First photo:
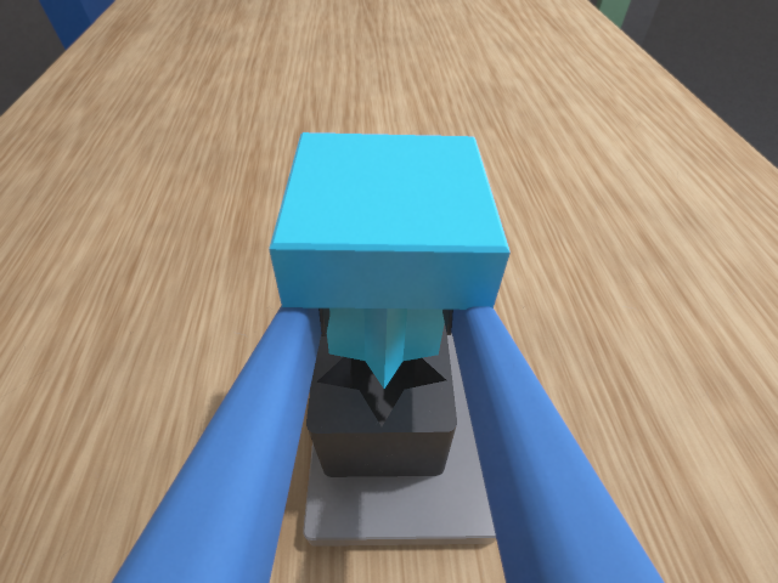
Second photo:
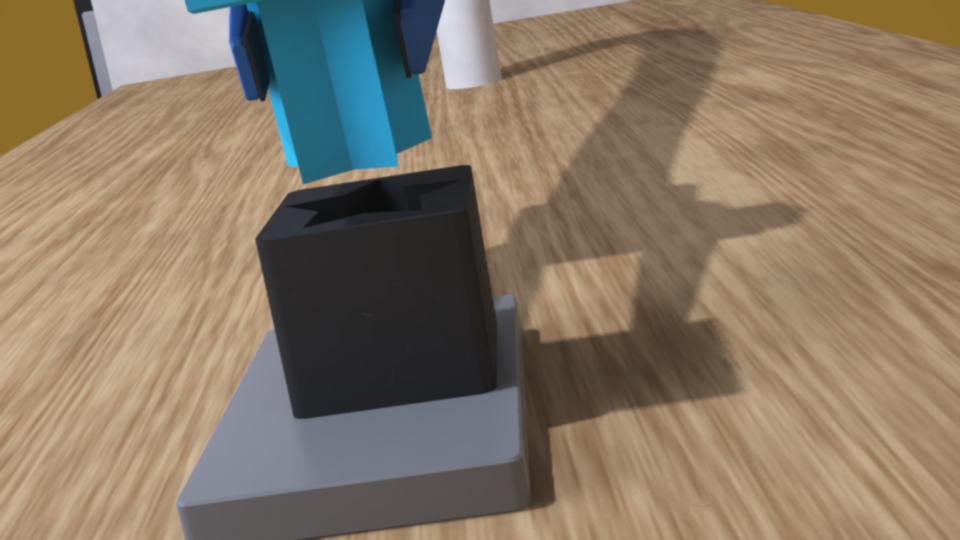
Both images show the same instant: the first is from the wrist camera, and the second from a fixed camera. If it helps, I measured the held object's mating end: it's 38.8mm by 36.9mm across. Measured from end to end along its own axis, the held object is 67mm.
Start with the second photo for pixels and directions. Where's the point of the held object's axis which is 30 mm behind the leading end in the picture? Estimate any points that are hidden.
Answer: x=330, y=43
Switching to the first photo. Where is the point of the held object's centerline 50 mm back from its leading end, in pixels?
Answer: x=387, y=232
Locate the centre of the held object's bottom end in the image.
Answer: x=383, y=340
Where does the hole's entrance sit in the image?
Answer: x=381, y=362
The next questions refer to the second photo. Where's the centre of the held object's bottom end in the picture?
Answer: x=357, y=158
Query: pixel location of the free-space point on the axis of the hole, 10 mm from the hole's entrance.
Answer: x=363, y=162
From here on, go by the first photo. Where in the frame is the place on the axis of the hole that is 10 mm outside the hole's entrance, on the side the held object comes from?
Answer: x=381, y=348
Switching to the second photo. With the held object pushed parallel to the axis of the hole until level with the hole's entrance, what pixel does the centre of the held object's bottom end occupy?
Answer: x=365, y=202
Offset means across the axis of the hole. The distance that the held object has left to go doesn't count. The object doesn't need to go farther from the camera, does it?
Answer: Yes, it does.
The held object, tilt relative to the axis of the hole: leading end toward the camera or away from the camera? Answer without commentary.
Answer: away
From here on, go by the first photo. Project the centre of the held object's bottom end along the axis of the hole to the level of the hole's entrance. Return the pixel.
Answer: x=384, y=357
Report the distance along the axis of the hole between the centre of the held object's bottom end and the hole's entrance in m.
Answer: 0.0119 m
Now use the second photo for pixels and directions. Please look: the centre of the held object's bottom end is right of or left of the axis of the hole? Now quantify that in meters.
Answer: left, 0.0013 m
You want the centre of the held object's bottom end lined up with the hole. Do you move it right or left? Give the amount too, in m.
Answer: right, 0.0013 m
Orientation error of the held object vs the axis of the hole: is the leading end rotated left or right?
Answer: right
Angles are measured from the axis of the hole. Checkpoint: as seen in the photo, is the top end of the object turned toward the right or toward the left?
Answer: left
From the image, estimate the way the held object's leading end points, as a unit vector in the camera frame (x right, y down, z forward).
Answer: [0.19, 0.92, 0.33]
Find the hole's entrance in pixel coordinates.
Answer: x=370, y=199
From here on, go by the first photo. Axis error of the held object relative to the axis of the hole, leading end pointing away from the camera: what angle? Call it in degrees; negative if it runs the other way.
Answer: -3
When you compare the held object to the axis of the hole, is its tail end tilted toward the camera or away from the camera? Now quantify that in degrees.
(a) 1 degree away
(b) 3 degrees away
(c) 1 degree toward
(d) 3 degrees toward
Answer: b
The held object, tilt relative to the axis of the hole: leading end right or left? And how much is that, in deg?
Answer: left, 2 degrees
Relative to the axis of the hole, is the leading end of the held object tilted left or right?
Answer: left
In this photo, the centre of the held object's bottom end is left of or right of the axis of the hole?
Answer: right
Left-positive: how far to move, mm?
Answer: 1.1 mm
